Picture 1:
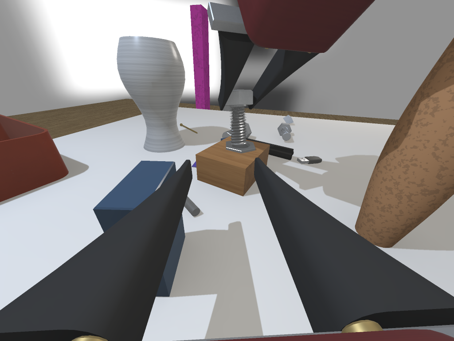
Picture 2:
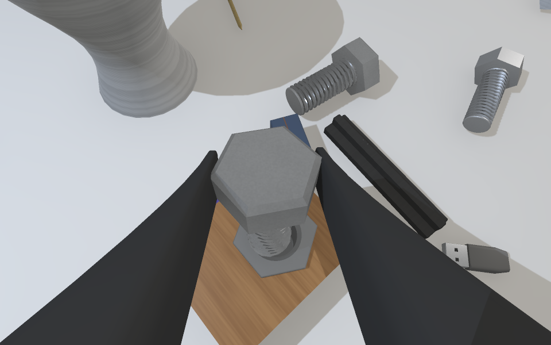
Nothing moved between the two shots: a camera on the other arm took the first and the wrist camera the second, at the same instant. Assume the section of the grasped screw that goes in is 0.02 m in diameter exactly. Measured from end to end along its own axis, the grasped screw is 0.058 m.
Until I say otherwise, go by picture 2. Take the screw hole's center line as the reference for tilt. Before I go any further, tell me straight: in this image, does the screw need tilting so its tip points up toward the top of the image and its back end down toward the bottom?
Yes
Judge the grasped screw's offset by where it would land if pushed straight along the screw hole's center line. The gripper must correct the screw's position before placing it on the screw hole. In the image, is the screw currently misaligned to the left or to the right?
To the left
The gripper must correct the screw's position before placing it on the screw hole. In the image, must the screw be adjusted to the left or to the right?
To the right
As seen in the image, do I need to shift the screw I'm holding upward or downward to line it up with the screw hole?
upward
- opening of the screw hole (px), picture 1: (240, 144)
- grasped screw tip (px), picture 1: (238, 143)
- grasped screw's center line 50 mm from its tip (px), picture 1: (237, 99)
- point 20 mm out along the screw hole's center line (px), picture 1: (241, 128)
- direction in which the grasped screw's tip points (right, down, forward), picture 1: [0.04, 0.94, 0.33]
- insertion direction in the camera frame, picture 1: [-0.03, 0.87, 0.49]
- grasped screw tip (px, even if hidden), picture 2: (269, 236)
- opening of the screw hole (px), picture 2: (275, 234)
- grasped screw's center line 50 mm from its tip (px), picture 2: (267, 177)
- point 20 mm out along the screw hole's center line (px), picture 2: (276, 224)
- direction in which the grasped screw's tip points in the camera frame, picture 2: [0.00, 0.55, 0.83]
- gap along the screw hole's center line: 1.9 mm
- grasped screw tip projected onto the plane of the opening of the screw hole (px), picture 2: (269, 237)
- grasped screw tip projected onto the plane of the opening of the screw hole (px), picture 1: (238, 145)
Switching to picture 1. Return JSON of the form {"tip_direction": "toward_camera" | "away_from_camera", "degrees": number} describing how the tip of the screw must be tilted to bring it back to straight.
{"tip_direction": "away_from_camera", "degrees": 10}
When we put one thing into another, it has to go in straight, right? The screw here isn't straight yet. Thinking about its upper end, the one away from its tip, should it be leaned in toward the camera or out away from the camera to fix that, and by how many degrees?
In toward the camera, 10 degrees.
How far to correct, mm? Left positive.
-2.1 mm
